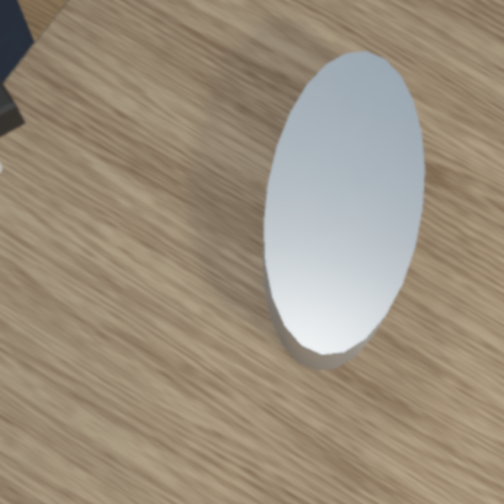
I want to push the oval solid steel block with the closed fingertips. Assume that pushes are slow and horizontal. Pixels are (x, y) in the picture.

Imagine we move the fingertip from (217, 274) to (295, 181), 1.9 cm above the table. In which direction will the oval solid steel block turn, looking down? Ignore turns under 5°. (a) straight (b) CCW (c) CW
c
